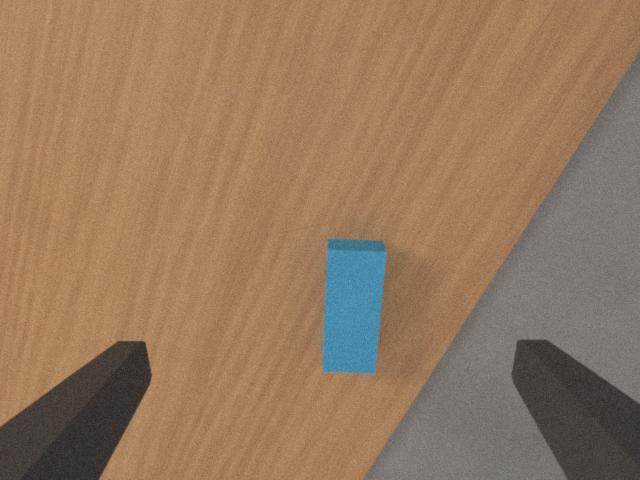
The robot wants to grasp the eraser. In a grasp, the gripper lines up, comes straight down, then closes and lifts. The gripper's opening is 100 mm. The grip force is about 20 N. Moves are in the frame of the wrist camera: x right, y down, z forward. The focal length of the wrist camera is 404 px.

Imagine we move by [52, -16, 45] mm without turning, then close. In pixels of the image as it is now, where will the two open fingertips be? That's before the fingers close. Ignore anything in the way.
[333, 284] and [594, 282]

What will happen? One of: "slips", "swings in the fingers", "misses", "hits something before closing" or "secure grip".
hits something before closing
